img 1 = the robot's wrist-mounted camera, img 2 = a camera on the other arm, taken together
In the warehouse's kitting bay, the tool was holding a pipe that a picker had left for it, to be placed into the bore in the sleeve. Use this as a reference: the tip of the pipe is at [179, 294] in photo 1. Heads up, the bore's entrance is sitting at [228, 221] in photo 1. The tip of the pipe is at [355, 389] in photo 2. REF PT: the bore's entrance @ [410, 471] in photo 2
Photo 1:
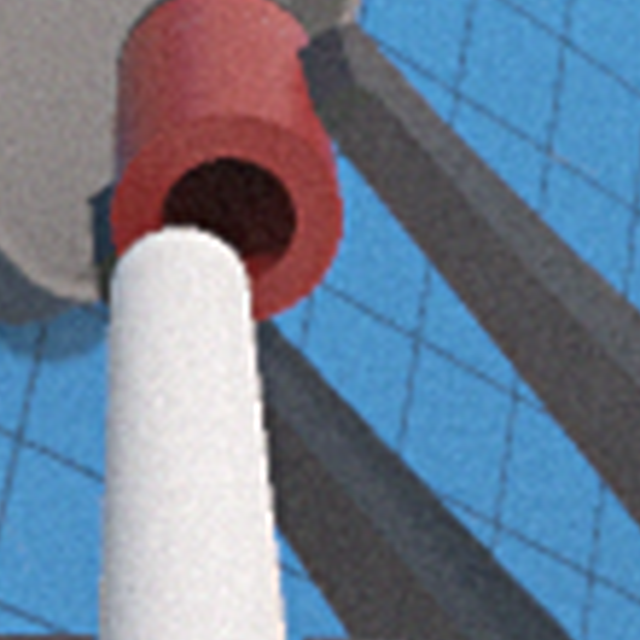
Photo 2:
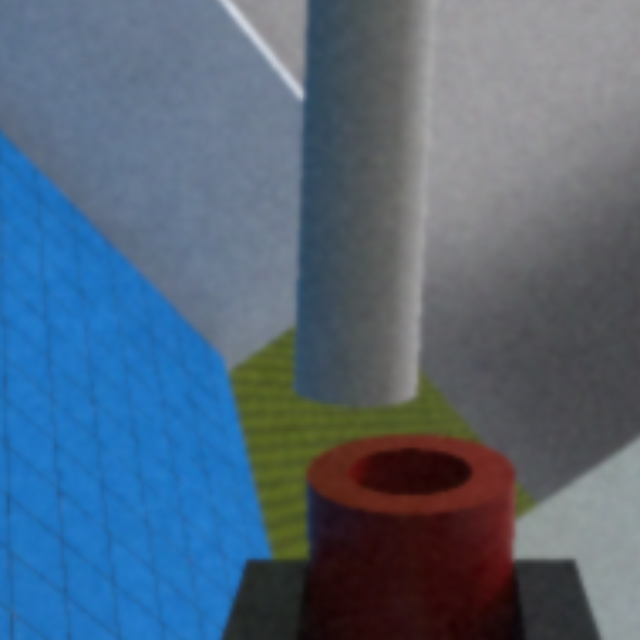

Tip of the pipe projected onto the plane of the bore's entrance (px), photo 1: [178, 254]

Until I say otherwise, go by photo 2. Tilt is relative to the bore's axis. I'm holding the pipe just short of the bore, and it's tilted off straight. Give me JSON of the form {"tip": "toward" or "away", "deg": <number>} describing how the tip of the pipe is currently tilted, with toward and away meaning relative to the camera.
{"tip": "toward", "deg": 3}

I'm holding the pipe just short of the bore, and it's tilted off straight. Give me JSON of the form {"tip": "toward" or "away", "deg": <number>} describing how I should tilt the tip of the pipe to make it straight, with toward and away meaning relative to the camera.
{"tip": "away", "deg": 3}
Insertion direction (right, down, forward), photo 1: [-0.05, -0.40, 0.91]
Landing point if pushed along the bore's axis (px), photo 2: [356, 470]

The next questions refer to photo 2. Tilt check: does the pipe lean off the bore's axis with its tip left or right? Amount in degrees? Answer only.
3° left

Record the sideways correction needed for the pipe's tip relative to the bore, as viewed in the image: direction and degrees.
Right, 3°
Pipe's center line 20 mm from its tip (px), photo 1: [183, 412]
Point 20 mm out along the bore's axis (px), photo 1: [236, 349]
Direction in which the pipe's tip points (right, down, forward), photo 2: [-0.05, 0.98, 0.19]
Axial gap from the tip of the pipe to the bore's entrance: 7 mm
